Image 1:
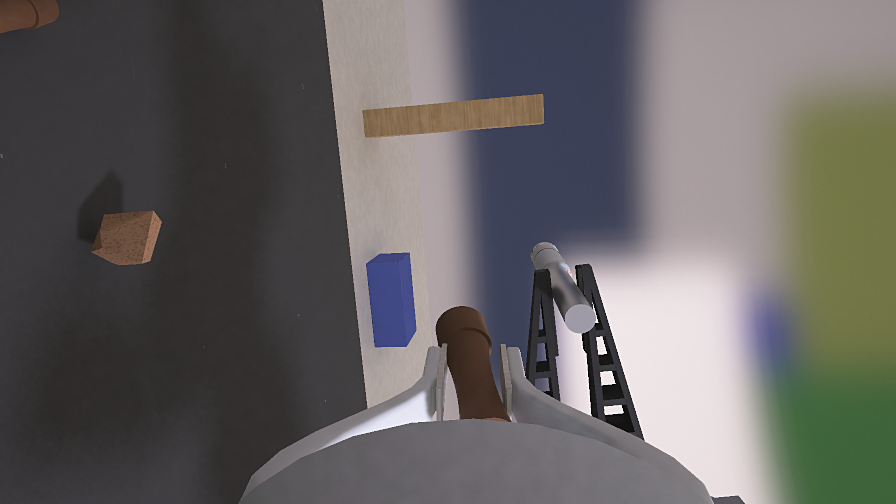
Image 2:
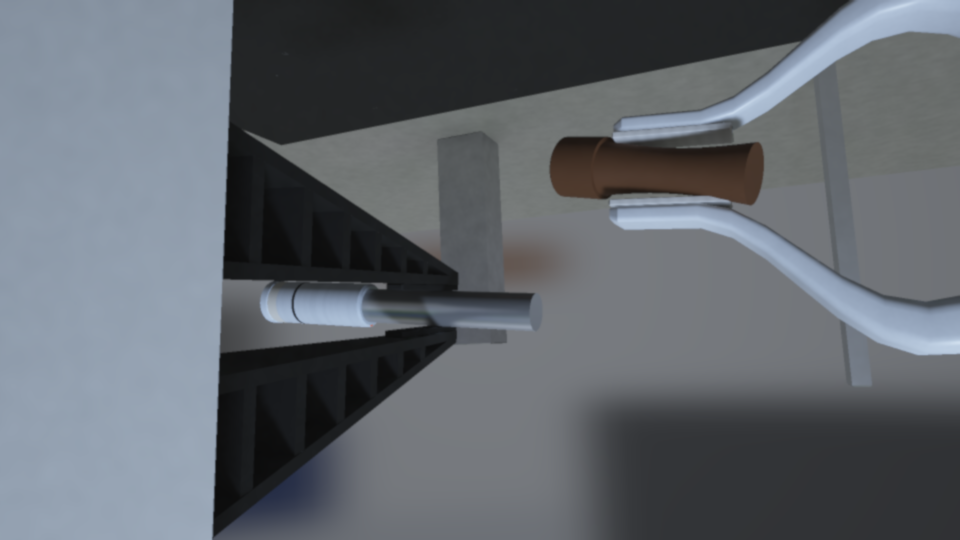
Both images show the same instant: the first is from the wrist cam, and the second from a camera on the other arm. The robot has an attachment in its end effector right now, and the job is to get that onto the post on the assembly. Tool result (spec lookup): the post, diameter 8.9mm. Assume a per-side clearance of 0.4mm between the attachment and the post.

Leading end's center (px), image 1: [460, 326]
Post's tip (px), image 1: [580, 318]
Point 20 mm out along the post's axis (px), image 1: [596, 346]
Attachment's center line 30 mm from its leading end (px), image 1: [478, 398]
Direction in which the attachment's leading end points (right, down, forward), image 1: [-0.12, -0.43, 0.90]
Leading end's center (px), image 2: [565, 166]
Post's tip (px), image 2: [536, 312]
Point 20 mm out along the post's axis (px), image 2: [622, 315]
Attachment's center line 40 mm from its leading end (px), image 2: [740, 173]
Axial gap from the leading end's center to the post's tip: 5 mm
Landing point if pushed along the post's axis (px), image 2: [544, 168]
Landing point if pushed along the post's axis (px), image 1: [460, 320]
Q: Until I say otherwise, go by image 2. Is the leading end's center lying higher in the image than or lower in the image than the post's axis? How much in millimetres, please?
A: Higher, 34 mm
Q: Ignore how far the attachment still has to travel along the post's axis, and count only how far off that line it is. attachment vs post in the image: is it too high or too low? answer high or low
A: high
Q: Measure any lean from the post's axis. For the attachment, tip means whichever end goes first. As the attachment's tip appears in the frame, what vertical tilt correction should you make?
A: Tip tilted down
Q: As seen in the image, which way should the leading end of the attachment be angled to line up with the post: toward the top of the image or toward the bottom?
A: bottom
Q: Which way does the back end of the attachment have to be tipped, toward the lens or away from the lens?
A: Away from the lens
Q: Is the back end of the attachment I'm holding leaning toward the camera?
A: Yes.
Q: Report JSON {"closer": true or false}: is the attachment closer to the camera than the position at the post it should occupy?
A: {"closer": false}
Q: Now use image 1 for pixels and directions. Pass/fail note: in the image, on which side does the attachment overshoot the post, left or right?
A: Left
